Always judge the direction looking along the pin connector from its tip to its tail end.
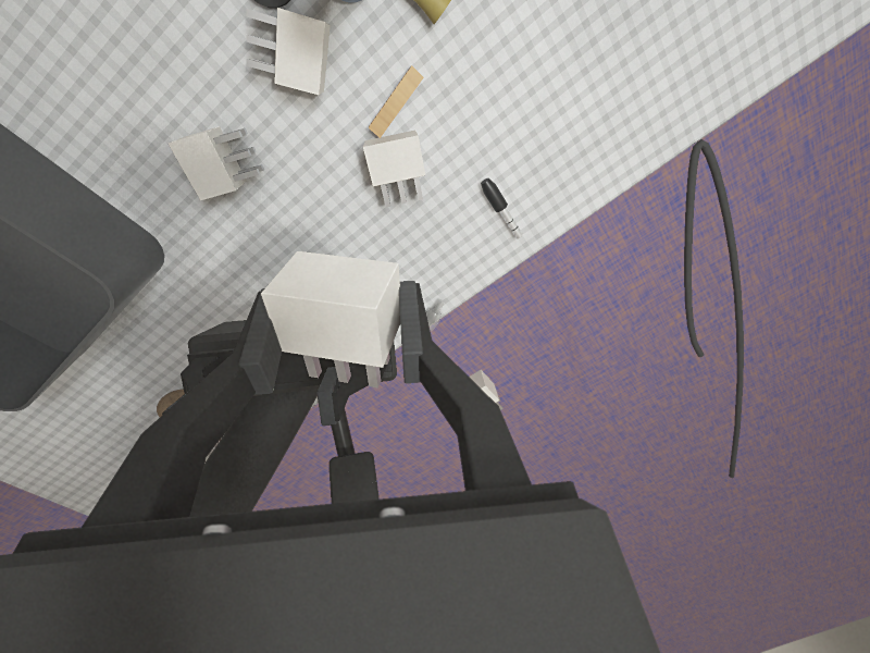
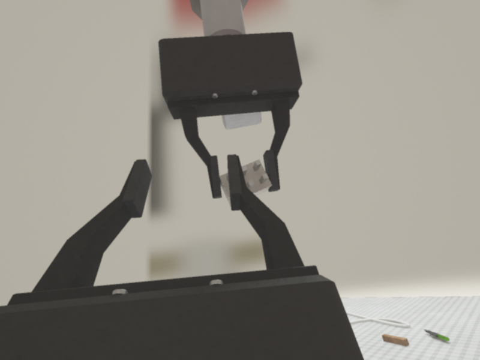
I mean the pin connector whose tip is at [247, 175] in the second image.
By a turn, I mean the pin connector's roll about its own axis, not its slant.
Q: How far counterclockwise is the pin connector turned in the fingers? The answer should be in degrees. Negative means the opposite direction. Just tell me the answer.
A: +17
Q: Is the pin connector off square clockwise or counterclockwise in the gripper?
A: counterclockwise
